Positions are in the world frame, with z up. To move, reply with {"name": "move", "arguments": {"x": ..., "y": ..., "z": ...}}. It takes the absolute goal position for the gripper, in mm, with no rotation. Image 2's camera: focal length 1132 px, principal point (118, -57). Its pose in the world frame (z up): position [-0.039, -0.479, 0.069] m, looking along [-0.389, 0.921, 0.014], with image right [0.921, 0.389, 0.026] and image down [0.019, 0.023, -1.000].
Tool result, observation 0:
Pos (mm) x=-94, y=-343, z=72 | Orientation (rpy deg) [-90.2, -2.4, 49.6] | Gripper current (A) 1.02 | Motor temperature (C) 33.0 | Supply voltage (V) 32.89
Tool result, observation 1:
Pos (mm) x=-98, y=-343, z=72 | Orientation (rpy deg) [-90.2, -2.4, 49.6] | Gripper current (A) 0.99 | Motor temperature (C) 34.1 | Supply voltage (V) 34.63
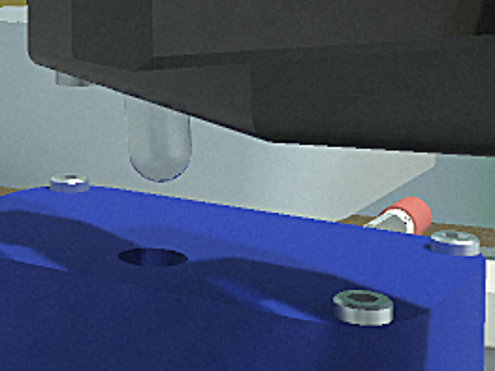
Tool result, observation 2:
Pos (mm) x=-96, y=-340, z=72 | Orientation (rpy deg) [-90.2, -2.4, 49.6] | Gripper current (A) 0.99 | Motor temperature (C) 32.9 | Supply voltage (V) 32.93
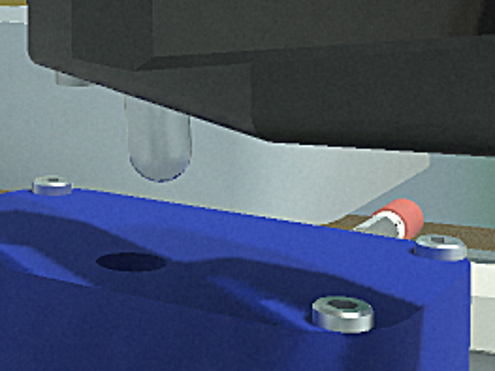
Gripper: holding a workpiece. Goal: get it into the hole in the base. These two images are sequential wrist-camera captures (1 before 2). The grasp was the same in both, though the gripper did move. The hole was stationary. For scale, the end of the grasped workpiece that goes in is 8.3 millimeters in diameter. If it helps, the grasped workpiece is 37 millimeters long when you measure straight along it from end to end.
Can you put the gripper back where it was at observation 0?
{"name": "move", "arguments": {"x": -94, "y": -343, "z": 72}}

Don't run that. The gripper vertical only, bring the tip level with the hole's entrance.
{"name": "move", "arguments": {"x": -96, "y": -340, "z": 61}}

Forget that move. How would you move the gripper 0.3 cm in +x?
{"name": "move", "arguments": {"x": -93, "y": -340, "z": 72}}
